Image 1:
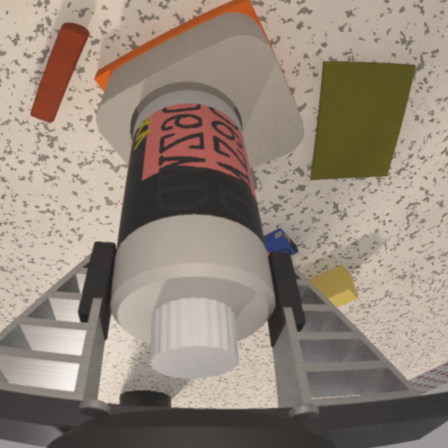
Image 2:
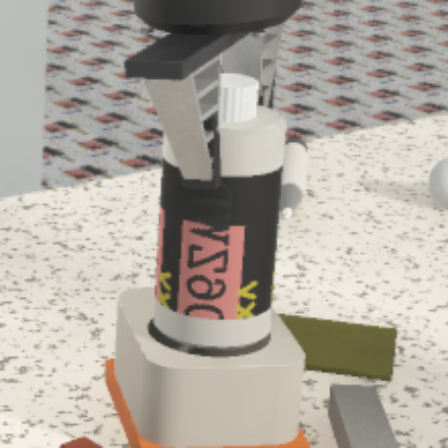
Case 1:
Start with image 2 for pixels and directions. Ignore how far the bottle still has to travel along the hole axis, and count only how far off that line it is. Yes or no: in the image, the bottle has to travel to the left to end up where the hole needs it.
Yes

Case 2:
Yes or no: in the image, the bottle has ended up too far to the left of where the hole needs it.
No
